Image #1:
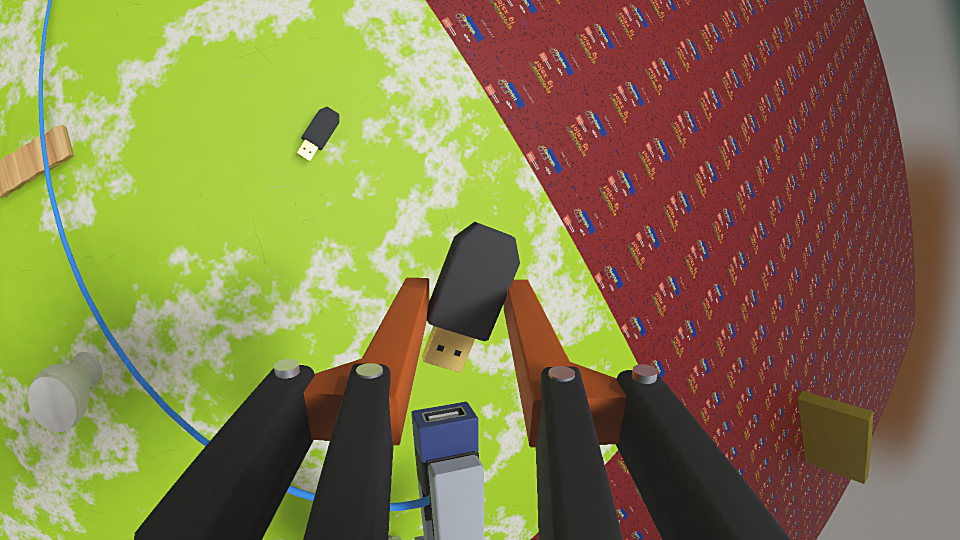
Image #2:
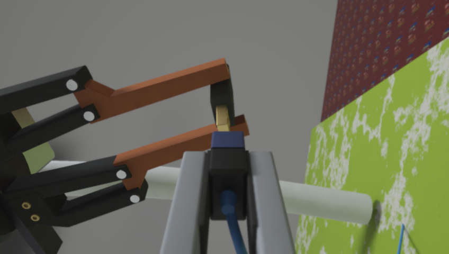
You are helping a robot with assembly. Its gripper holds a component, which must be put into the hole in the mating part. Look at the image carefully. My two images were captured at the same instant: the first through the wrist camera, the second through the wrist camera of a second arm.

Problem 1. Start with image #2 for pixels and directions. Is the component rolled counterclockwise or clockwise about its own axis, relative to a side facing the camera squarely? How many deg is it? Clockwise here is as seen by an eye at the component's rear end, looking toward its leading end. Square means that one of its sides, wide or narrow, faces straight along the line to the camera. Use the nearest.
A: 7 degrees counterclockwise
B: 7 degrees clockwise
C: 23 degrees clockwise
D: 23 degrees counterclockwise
B

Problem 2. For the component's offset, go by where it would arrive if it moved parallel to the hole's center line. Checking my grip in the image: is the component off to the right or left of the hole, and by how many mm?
Left, 1.7 mm

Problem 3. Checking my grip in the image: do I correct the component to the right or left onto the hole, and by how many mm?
Right, 1.7 mm
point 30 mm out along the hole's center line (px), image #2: [228, 122]
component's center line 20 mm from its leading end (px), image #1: [465, 303]
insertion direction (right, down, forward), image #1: [0.02, 0.97, 0.25]

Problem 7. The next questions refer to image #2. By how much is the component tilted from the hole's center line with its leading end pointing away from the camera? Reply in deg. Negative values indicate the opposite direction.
23

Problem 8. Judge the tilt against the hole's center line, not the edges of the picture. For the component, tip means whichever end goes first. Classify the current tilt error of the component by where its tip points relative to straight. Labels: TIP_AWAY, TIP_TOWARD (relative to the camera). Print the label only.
TIP_AWAY
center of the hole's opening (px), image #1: [444, 414]
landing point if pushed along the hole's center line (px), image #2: [223, 155]
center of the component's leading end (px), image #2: [224, 134]
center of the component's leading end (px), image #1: [441, 364]
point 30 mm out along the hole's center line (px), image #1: [439, 325]
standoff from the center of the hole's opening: 18.3 mm

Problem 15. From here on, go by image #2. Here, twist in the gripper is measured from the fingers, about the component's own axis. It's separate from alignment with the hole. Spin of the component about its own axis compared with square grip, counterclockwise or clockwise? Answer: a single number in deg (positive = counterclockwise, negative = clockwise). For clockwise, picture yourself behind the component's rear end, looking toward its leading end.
11

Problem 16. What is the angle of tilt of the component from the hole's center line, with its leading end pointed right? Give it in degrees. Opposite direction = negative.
2

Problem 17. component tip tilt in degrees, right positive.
2
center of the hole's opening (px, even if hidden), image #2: [228, 153]
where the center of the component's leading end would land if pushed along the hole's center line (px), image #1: [443, 417]

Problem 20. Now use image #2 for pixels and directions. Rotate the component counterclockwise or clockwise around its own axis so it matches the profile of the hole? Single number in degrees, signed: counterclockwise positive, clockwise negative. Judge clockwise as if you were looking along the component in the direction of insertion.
8

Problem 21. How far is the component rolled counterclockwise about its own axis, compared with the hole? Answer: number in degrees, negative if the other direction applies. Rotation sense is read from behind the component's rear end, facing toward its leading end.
-8

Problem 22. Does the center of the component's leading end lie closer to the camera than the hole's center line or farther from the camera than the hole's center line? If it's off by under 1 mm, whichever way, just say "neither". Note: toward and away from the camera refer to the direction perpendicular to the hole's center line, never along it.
neither

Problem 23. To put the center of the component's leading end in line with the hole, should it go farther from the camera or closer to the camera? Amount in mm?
0.6 mm closer
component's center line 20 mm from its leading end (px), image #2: [222, 102]
